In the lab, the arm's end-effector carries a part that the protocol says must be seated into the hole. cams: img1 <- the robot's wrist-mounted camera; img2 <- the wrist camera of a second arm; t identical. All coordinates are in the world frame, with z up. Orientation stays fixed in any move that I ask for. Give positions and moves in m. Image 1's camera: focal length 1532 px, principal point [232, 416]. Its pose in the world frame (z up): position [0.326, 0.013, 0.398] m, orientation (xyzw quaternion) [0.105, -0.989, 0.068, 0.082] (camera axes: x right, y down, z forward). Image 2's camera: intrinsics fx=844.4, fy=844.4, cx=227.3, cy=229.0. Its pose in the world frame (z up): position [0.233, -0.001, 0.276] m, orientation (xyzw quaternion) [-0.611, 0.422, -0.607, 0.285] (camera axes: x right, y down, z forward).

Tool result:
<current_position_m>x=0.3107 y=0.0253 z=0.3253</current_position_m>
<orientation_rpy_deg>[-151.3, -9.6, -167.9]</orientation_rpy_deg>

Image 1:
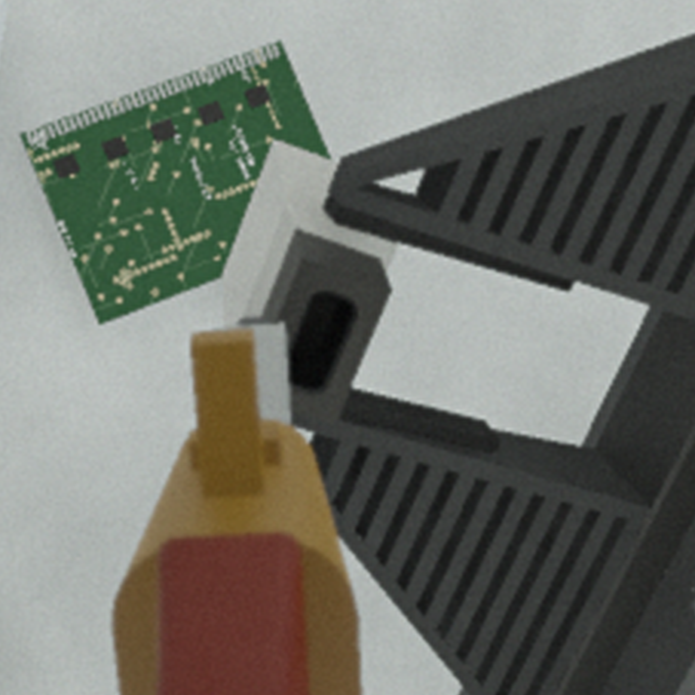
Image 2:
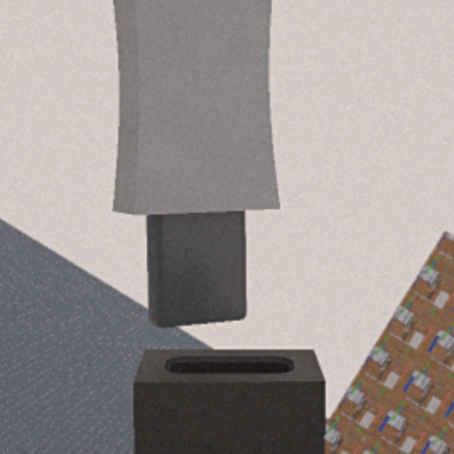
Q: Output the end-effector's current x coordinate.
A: 0.3107 m
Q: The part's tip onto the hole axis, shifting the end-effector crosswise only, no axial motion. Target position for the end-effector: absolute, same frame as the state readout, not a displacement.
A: x=0.3051 y=0.0235 z=0.3266
